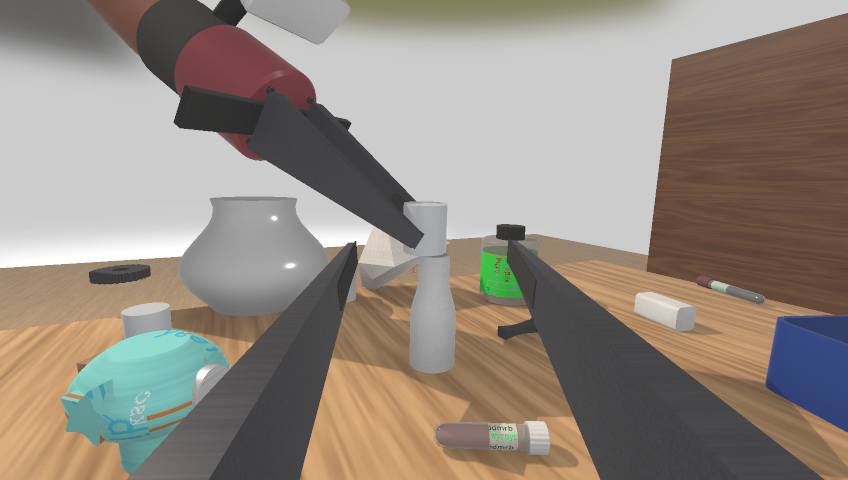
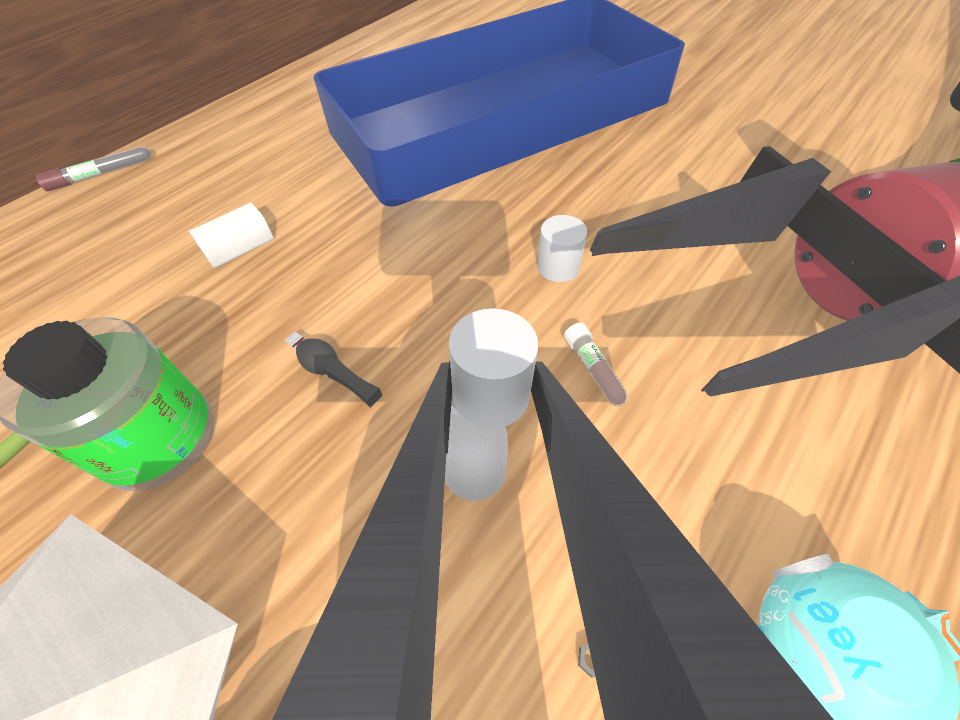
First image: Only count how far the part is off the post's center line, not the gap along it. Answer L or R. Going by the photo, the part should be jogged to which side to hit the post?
R

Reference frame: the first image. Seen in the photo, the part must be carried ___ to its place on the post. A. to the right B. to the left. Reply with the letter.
A

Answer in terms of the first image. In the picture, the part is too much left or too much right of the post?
Too much left

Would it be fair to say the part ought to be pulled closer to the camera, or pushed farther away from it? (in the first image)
pushed

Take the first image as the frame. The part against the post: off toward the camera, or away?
toward the camera

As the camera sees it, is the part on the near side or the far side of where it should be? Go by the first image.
the near side

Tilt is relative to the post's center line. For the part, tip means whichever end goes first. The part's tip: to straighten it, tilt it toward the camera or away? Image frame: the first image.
Toward, by 2°.
